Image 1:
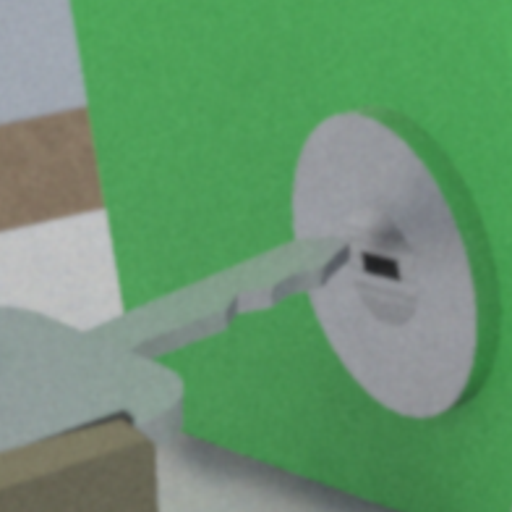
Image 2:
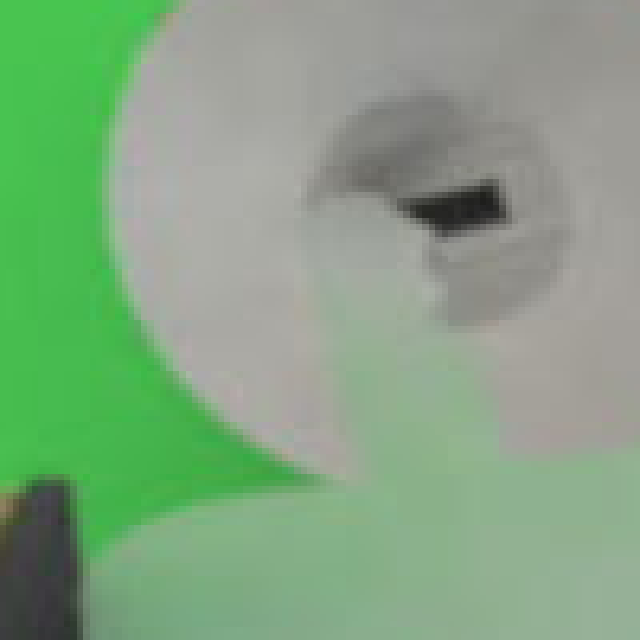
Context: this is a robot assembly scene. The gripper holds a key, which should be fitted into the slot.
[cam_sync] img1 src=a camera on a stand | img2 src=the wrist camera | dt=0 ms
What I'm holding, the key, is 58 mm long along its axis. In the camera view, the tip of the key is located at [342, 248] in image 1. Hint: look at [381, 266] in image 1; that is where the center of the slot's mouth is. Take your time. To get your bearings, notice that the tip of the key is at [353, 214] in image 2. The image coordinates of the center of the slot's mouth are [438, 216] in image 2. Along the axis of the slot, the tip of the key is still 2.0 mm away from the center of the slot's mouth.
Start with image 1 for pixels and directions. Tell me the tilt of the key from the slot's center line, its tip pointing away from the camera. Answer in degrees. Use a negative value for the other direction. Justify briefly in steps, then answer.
If it were straight, the key would be seen about 60° from end-on
It's seen about 46° from end-on
Its tail end leans 60 - 46 = 14° towards the camera, so its tip points away from the camera
=> 14

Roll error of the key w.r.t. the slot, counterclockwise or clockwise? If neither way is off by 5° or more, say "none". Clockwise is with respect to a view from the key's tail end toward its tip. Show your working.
Across its tip, its midline runs from [342, 258] to [343, 239]
Matched to the slot, that would run from [344, 259] to [341, 238]
So it's rolled about 14° clockwise
=> Clockwise

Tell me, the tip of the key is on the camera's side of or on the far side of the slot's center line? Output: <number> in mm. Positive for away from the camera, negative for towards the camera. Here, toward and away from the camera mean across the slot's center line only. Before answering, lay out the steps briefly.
Image 1: tip at [342, 248], slot at [381, 266]
Image 2: tip at [353, 214], slot at [438, 216]
Let g be the gap along the axis, d the offset away from image 1's camera, and s the offset downward in image 1
s ≈ -2.8 mm
In image 1 it looks 2.9 mm out along the axis: 0.86 g + 0.51 d = 2.9
In image 2 it looks -3.7 mm across the axis (right is positive): -0.68 d + 0.73 s = -3.7
Solving: g = 1.9 mm, d = 2.4 mm
=> 2.4

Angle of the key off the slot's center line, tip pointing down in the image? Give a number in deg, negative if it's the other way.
-3
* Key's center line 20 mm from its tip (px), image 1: [193, 314]
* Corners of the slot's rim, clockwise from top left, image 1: [361, 250], [398, 259], [401, 282], [364, 272]
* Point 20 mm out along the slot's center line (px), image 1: [200, 330]
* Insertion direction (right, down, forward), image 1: [0.72, -0.21, 0.67]
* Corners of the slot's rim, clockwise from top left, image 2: [364, 210], [497, 177], [512, 221], [379, 253]
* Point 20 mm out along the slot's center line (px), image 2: [392, 429]
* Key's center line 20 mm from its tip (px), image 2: [413, 388]
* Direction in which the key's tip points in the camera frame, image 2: [-0.24, -0.38, 0.90]
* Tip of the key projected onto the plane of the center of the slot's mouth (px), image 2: [358, 196]
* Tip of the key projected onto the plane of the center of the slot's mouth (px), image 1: [359, 242]

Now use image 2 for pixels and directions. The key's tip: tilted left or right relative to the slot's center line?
Left

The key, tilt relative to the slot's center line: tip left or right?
Left
